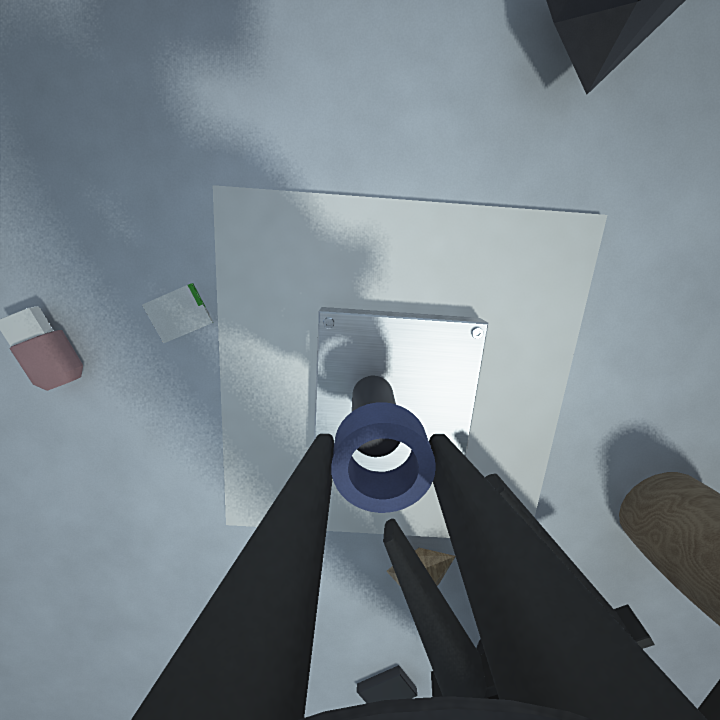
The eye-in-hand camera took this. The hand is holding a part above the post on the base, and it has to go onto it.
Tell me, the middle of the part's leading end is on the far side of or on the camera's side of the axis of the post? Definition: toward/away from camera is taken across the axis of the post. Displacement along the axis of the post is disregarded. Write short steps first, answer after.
Leading end at (380, 444), post at (376, 434)
Gap along the axis ≈ 5.9 mm
Pushed straight on, it lands at (380, 437)
Its miss has a component of 3.7 px away from the camera
Scale that way ≈ 2.11 px/mm
Offset = 3.7 / 2.11 = 1.8 mm
=> Far side
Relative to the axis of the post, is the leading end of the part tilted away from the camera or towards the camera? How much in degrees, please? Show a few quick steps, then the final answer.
Leading end at (380, 444)
10 mm back along its center line: (382, 458)
If it were straight, that would be at (382, 457)
The difference has a component of 0.5 px away from the camera
At about 2.29 px/mm, that's 0.5 / 2.29 = 0.2 mm
Its back end leans asin(0.2 / 10) = 1° that way, so its leading end points towards the camera
=> Towards, 1°
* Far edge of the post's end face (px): (378, 457)
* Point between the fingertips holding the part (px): (381, 451)
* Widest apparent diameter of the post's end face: 52 px
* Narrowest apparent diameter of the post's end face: 47 px
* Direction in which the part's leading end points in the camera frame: [0.00, -0.30, 0.95]
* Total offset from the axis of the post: 2.3 mm
